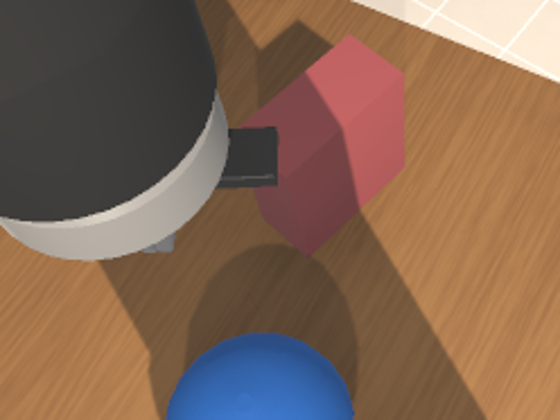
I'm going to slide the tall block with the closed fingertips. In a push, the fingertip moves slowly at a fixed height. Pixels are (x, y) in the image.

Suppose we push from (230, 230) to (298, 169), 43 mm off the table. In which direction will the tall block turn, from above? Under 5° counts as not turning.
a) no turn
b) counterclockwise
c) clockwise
a
